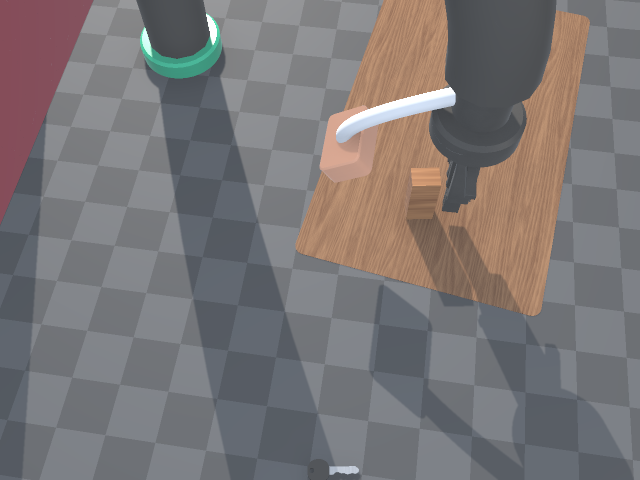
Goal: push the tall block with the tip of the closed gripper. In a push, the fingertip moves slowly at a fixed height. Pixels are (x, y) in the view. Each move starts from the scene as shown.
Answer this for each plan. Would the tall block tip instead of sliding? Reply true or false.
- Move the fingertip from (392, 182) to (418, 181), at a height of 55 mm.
true
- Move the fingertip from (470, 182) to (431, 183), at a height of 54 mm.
true
